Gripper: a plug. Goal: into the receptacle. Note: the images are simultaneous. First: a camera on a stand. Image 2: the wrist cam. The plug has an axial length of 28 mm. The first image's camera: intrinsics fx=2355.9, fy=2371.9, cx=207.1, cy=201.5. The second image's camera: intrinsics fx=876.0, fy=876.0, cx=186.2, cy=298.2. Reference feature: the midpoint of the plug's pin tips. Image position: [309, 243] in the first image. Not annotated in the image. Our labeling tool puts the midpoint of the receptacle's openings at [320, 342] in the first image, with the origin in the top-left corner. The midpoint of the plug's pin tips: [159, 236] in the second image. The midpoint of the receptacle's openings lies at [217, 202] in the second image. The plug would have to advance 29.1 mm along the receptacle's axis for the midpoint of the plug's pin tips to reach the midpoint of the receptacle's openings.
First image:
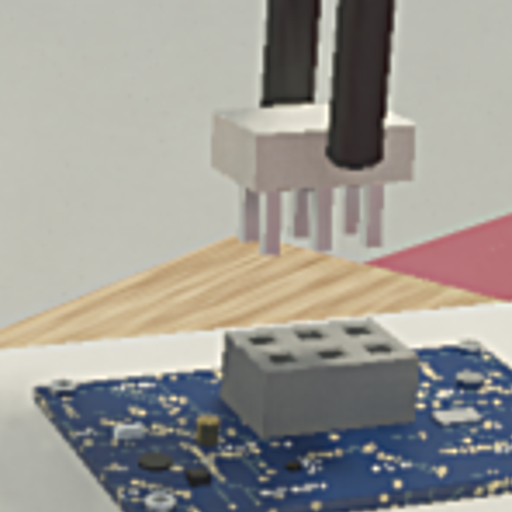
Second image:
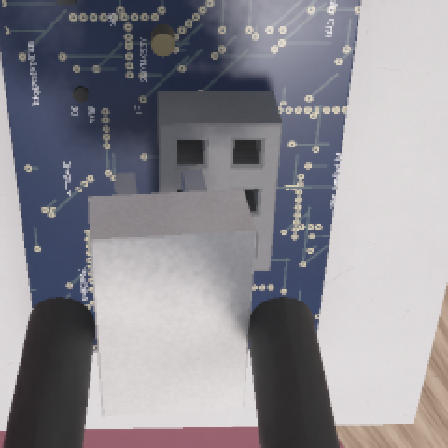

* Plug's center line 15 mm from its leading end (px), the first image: [311, 175]
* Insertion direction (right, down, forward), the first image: [-0.05, 0.95, 0.30]
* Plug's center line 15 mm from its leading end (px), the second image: [166, 283]
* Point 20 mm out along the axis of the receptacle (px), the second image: [223, 254]
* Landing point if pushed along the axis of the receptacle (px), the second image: [157, 160]
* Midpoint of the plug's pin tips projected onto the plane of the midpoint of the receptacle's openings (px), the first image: [301, 367]
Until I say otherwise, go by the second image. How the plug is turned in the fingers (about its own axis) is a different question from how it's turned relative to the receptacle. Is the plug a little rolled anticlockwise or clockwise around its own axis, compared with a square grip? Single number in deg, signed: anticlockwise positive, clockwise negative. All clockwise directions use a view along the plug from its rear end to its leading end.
0
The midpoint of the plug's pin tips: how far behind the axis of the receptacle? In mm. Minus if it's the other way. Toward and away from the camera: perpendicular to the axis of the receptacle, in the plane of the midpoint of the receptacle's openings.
-11.5
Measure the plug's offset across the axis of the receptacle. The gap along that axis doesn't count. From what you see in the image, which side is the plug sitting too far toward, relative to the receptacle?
The left
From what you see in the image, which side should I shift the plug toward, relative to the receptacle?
The right
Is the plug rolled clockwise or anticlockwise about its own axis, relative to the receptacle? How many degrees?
0°
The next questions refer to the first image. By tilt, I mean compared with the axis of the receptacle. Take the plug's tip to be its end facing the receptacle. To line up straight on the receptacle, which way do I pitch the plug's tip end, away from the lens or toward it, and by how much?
Away from the lens, 4°
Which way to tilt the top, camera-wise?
Toward the camera.
